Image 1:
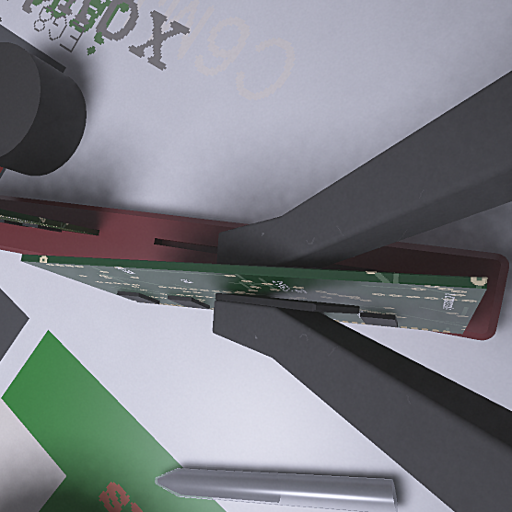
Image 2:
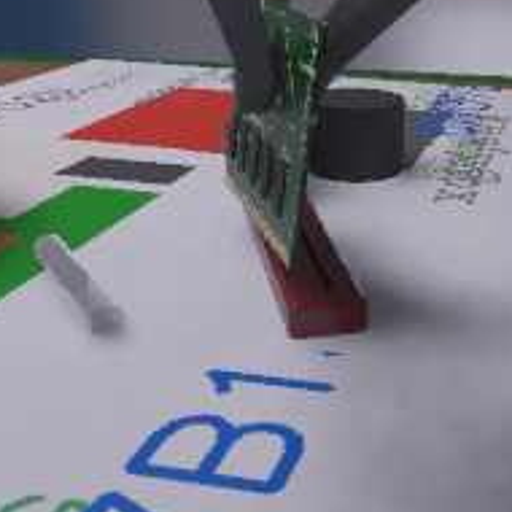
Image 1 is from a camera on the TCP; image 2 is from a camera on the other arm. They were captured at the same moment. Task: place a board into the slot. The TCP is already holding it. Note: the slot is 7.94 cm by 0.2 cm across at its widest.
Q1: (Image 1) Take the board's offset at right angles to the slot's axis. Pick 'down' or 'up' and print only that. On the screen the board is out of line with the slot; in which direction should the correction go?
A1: up

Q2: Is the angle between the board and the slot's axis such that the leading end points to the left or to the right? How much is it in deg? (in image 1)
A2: 1 deg left

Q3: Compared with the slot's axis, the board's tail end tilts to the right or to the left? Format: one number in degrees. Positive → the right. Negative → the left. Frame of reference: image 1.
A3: 1

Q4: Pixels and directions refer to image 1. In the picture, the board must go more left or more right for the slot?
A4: More right

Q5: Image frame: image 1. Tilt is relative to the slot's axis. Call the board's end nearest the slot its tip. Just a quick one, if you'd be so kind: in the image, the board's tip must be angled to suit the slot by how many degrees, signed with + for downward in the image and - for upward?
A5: -8°

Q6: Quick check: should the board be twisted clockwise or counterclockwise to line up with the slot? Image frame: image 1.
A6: clockwise
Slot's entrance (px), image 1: [288, 260]
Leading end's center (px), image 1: [276, 312]
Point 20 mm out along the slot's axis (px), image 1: [270, 255]
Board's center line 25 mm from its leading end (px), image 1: [252, 298]
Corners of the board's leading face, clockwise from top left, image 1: [144, 297], [453, 326], [452, 333], [143, 303]
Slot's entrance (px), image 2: [303, 236]
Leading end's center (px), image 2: [254, 219]
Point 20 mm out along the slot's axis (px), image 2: [303, 172]
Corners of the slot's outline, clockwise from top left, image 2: [280, 197], [286, 196], [333, 288], [325, 289]
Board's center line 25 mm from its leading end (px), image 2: [265, 135]
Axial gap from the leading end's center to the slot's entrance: 6.7 mm
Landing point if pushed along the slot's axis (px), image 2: [255, 241]
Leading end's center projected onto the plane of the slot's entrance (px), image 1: [281, 312]

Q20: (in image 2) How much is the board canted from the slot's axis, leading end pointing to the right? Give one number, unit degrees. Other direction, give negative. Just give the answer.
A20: -8
